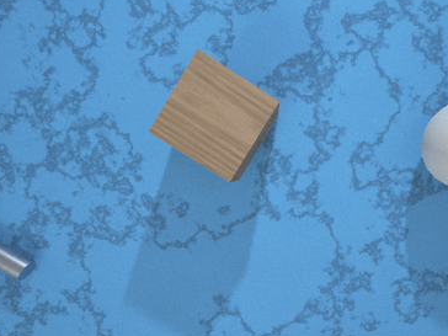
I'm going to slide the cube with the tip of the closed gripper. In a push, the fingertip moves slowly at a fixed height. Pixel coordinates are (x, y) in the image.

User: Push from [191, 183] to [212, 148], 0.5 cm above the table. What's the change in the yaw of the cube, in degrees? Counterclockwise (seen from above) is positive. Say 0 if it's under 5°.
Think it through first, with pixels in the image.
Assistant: In the image, it goes mostly up.
The center of mass is at [220, 123]. Projected to the push's height, it's at [225, 127].
The push's line passes through the center of mass.
Pushing up, through the center of mass, slides it with almost no turn.
Answer: 0
